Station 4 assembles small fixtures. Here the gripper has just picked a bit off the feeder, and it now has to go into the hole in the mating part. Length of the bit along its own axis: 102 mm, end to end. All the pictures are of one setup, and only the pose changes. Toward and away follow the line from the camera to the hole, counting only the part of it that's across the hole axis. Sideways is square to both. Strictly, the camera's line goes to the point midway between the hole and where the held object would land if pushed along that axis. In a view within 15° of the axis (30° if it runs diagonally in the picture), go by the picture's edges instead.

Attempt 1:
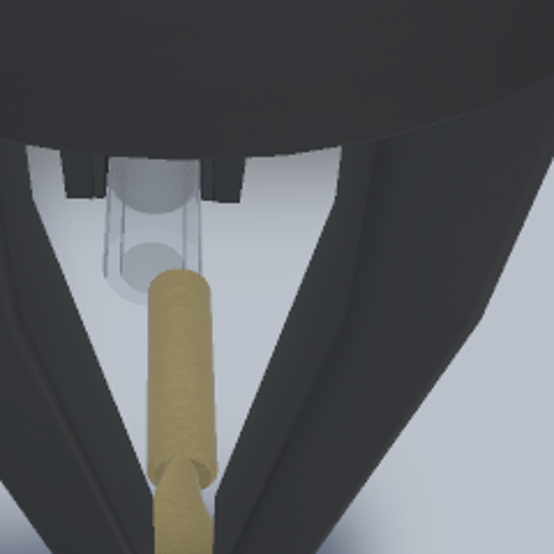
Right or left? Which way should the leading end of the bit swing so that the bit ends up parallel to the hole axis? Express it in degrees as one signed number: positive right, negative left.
+0.7

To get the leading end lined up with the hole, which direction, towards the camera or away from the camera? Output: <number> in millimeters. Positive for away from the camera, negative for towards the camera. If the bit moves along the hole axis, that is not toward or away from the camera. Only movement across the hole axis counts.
+3

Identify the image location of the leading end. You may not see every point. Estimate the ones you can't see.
(179, 289)

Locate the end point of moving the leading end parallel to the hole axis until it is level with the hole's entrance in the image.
(179, 258)

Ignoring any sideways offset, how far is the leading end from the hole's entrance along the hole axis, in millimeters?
9 mm

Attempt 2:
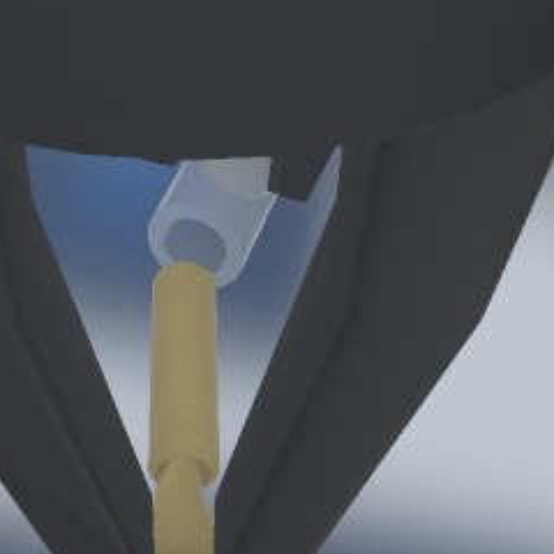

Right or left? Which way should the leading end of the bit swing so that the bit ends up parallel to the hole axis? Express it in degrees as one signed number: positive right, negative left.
+18.2

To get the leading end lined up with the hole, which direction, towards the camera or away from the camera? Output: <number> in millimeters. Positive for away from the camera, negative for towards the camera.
-1

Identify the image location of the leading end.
(184, 282)

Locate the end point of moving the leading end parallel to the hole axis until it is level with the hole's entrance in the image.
(198, 255)

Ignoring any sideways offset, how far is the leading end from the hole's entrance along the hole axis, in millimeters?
8 mm
